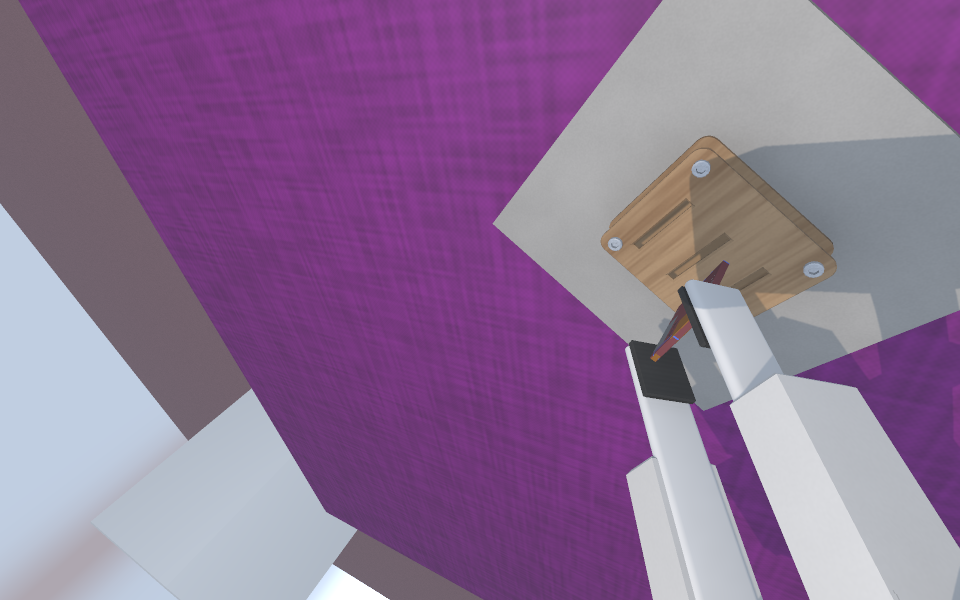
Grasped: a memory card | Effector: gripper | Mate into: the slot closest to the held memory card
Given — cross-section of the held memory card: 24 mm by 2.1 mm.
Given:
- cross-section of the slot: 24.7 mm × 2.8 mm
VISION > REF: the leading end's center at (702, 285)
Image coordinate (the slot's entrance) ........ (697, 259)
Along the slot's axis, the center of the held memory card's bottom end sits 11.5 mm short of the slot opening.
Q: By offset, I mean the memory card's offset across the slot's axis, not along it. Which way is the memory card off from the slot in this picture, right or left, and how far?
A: Right, 4 mm
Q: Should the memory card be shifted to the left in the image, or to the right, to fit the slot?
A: It should be shifted to the left.
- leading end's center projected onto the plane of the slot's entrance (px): (706, 269)
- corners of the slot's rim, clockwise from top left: (667, 275), (724, 235), (730, 240), (673, 280)
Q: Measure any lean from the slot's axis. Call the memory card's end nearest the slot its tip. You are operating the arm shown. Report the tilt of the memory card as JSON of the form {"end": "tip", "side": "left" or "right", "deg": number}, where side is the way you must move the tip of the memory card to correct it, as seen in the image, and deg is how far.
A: {"end": "tip", "side": "left", "deg": 7.0}
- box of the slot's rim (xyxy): [667, 235, 730, 280]
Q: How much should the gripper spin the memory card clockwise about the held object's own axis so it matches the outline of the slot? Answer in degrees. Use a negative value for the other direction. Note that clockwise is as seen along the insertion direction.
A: 13.1
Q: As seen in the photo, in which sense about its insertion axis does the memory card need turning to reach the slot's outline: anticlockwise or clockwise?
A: clockwise
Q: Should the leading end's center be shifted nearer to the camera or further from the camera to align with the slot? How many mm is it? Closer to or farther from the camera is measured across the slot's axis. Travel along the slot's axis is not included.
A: 3 mm nearer
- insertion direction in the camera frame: [0.47, -0.55, 0.69]
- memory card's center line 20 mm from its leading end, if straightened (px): (694, 320)
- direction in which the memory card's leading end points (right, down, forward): [0.58, -0.50, 0.64]
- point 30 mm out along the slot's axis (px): (684, 306)
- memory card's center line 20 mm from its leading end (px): (686, 317)
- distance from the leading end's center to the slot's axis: 5 mm
